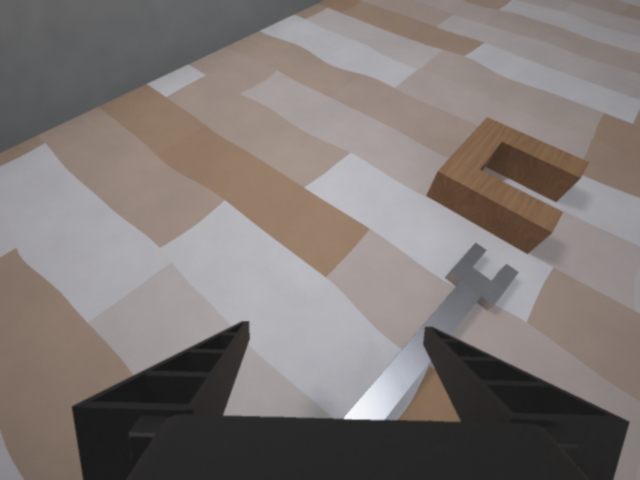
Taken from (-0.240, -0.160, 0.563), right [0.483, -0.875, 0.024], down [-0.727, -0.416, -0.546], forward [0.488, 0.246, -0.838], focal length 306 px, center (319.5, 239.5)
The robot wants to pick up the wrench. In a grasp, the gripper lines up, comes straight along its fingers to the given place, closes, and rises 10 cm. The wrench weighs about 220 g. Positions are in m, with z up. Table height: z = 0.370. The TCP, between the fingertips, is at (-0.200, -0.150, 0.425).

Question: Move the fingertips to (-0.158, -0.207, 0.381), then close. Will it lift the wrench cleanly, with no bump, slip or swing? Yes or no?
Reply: No

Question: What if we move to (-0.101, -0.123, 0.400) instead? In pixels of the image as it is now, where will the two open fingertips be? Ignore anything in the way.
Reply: (308, 198) and (420, 202)

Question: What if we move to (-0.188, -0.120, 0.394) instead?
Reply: (228, 302) and (363, 306)

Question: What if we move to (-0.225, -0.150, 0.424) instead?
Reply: (213, 386) and (402, 391)

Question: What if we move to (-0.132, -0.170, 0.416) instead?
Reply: (351, 247) and (489, 251)

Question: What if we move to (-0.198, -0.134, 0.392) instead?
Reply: (238, 331) and (378, 335)

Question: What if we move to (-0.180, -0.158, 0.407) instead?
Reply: (290, 315) and (439, 319)

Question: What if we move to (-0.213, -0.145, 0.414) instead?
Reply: (227, 357) and (396, 362)
